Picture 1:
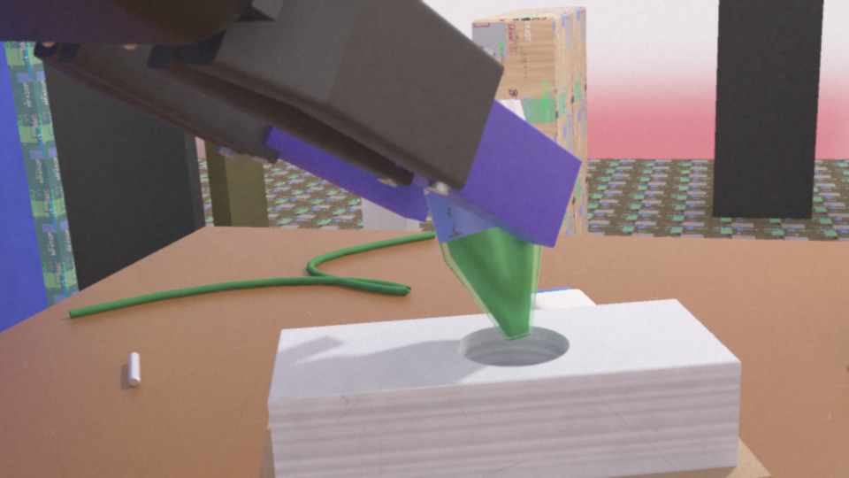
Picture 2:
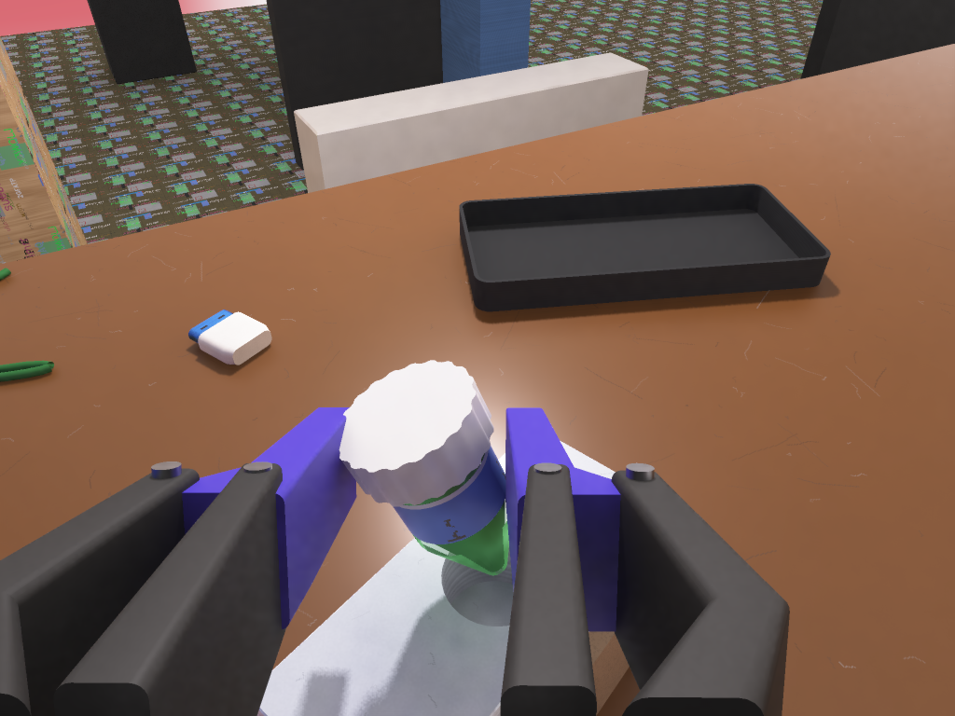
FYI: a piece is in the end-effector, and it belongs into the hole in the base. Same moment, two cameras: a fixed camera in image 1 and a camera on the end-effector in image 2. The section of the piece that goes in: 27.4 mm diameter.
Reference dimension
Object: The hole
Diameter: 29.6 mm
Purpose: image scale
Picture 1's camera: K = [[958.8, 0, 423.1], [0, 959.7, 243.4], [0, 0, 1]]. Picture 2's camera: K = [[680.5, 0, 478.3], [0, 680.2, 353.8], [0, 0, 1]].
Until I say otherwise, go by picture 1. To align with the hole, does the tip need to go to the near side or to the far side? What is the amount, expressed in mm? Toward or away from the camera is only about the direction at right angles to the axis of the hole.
1.9 mm to the near side
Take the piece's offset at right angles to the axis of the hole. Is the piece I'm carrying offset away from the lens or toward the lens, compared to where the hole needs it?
It's offset away from the lens.
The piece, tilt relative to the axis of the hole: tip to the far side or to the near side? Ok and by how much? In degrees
15° to the near side
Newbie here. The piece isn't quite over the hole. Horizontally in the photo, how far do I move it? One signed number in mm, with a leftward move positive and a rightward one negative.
+1.6 mm
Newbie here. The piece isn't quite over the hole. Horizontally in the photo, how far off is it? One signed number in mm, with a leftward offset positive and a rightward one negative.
-1.6 mm
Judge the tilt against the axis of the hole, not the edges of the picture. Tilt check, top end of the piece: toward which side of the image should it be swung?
Right
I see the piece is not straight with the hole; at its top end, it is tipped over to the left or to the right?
It is tipped to the left.
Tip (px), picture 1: (518,337)
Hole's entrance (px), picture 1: (513,344)
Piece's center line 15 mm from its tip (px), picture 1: (503,282)
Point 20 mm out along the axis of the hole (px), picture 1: (510,272)
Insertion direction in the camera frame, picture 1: [0.05, 0.96, 0.27]
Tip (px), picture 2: (495,564)
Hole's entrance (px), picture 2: (495,575)
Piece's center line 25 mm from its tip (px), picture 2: (461,508)
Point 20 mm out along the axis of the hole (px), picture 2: (496,530)
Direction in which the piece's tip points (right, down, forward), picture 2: [0.36, 0.74, 0.57]
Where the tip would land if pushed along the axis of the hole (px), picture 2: (495,567)
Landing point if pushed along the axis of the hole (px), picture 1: (519,342)
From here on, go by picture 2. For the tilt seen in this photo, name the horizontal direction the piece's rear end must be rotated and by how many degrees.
Right, 21°
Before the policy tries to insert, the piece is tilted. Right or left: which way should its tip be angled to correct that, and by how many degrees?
Left, 21 degrees
